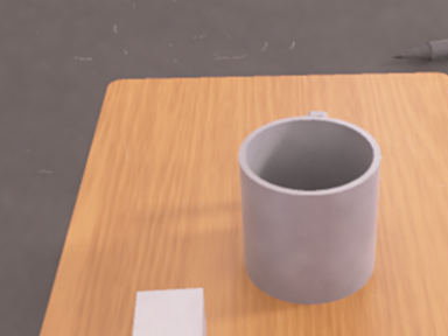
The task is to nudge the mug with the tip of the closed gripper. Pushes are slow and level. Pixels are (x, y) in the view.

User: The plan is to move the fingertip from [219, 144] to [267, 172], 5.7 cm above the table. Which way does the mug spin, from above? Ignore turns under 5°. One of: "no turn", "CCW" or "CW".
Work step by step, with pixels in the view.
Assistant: In the view, it goes mostly right.
The center of mass is at [310, 211]. Projected to the push's height, it's at [310, 176].
The push's line passes below the center of mass.
Pushing right, below the center of mass, turns it counterclockwise.
Answer: CCW
